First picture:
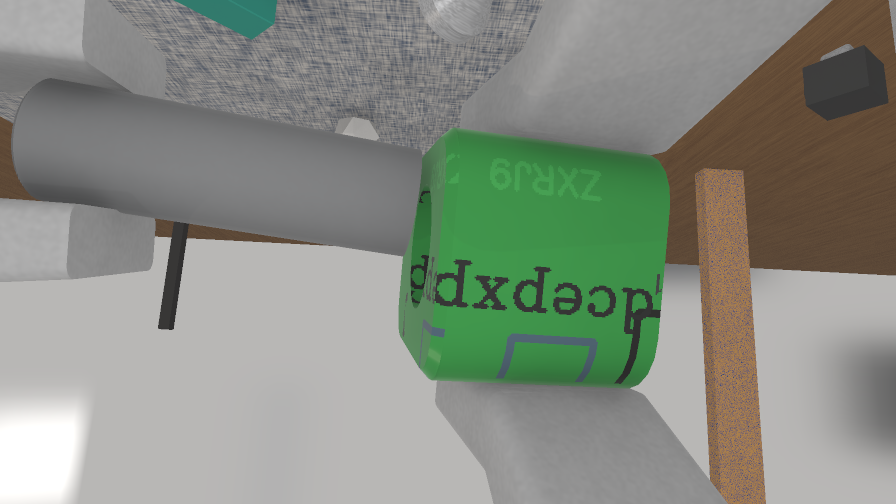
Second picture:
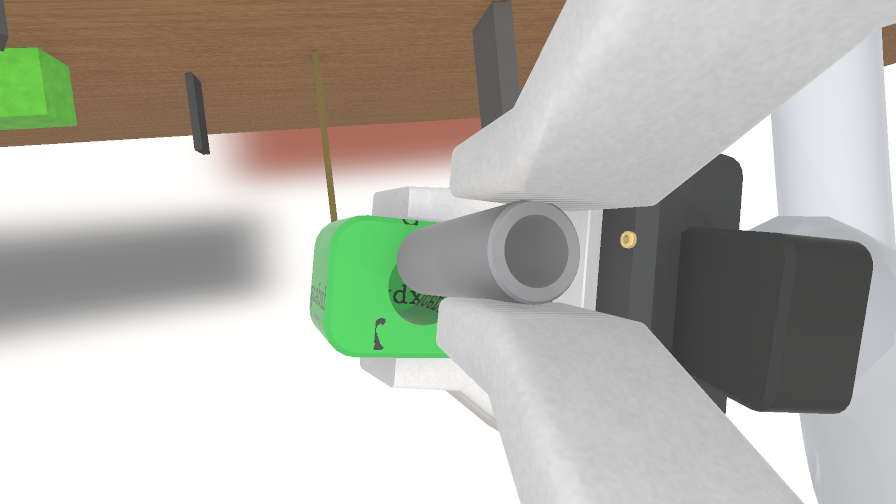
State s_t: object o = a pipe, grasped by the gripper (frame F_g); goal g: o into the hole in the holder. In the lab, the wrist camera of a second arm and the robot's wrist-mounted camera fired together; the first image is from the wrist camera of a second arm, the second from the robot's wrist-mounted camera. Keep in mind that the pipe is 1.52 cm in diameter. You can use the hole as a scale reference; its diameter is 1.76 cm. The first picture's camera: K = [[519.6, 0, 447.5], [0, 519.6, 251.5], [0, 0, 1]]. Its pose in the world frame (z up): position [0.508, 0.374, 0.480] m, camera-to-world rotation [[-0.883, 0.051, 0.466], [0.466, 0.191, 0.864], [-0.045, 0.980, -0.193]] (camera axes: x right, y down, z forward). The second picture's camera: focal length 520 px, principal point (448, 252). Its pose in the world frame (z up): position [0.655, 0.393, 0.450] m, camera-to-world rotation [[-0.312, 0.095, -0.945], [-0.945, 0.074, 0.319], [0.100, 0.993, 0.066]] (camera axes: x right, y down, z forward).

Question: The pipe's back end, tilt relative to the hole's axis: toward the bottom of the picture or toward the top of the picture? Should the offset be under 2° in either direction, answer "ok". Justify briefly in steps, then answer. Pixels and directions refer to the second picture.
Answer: Tip at (429, 260)
30 mm back along its center line: (488, 255)
If it were straight, that would be at (487, 267)
The difference has a component of 11.3 px toward the top of the picture
At about 5.86 px/mm, that's 11.3 / 5.86 = 1.9 mm
Its back end leans asin(1.9 / 30) = 4° that way, so its tip points toward the bottom of the picture
So: Up
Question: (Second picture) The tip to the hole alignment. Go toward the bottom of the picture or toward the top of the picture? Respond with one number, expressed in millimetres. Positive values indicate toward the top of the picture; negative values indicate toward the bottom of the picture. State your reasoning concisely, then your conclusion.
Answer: Tip at (429, 260), hole at (425, 286)
Gap along the axis ≈ 1.8 mm
Pushed straight in, it lands at (426, 260)
Its miss has a component of 26.1 px toward the top of the picture
Scale that way ≈ 4.4 px/mm
Offset = 26.1 / 4.4 = 5.9 mm
So: -5.9
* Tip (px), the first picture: (410, 203)
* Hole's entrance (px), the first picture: (420, 246)
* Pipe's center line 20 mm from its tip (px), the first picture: (264, 177)
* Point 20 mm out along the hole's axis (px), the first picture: (272, 233)
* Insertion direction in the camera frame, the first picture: [0.98, 0.09, 0.19]
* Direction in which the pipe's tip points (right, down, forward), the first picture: [0.97, 0.15, 0.19]
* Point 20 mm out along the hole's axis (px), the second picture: (459, 295)
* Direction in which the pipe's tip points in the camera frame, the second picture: [-0.37, 0.05, 0.93]
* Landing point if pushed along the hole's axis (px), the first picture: (423, 204)
